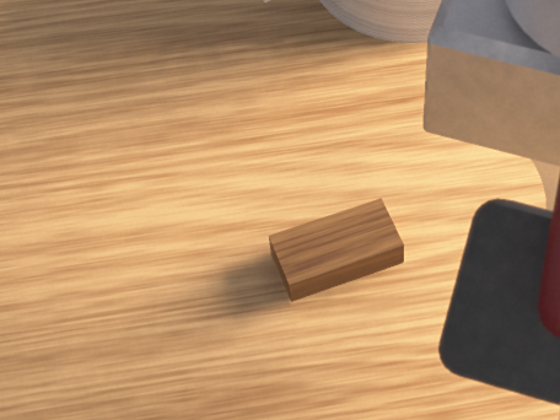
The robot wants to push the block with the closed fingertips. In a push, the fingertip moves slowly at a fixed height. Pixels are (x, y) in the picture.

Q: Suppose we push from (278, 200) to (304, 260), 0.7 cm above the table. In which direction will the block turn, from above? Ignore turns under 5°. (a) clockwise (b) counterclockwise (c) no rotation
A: b
